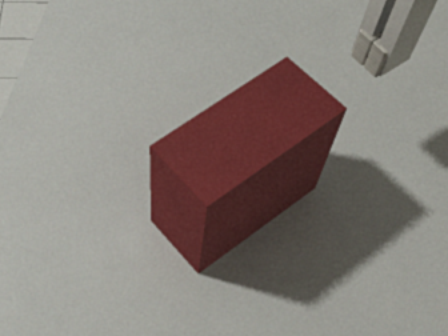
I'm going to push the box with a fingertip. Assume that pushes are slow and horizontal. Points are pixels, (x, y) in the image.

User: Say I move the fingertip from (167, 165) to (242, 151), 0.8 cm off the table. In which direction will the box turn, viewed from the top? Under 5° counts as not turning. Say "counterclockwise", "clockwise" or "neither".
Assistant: clockwise
